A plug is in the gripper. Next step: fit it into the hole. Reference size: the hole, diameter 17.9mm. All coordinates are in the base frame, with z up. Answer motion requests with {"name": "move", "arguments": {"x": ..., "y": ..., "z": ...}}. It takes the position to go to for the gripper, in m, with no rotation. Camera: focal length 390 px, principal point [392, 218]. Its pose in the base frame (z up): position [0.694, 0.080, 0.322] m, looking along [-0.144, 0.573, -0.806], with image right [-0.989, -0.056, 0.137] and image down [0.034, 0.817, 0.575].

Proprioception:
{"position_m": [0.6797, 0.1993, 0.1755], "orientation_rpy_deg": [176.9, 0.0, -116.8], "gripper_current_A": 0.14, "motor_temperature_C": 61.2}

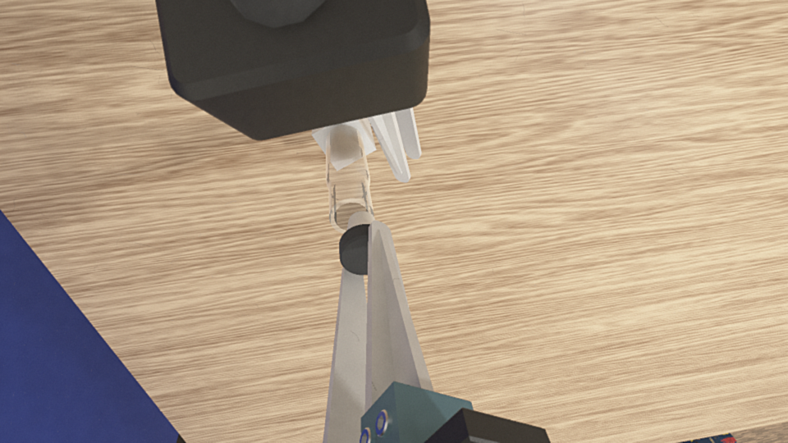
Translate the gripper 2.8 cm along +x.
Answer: {"name": "move", "arguments": {"x": 0.7077, "y": 0.1993, "z": 0.1755}}

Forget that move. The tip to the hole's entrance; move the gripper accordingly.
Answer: {"name": "move", "arguments": {"x": 0.6848, "y": 0.1964, "z": 0.1749}}
